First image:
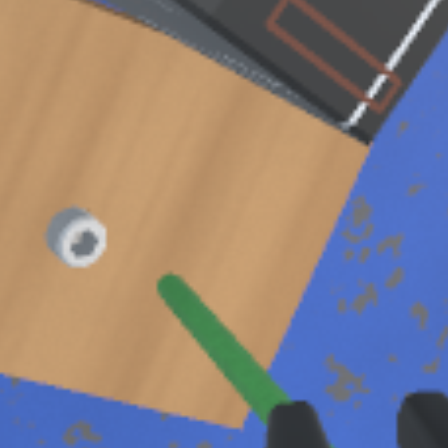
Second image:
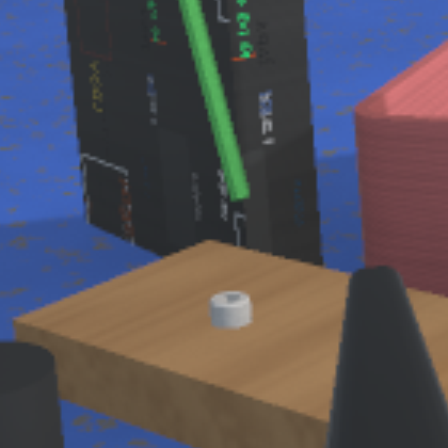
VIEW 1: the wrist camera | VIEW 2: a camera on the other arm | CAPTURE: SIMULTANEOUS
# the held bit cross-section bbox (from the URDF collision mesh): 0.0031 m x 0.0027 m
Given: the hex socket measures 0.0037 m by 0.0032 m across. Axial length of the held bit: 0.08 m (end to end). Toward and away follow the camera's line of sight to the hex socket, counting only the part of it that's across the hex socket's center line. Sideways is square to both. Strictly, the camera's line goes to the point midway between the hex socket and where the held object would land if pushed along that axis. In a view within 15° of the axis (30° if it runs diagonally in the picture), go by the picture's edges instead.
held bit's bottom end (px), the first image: (169, 285)
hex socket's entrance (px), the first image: (83, 243)
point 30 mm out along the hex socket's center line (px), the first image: (209, 354)
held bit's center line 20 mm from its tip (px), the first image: (217, 341)
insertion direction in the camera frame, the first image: [-0.43, -0.32, 0.84]
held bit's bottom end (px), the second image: (241, 198)
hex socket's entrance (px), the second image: (229, 297)
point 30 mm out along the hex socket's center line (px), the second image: (213, 109)
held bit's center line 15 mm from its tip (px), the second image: (216, 103)
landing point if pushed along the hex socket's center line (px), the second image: (249, 296)
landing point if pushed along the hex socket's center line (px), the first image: (106, 232)
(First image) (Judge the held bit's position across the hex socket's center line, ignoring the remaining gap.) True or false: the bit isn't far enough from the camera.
False
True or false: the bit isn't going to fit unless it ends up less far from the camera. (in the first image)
True
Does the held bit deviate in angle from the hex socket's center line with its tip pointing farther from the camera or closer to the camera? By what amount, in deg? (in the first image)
17 deg farther
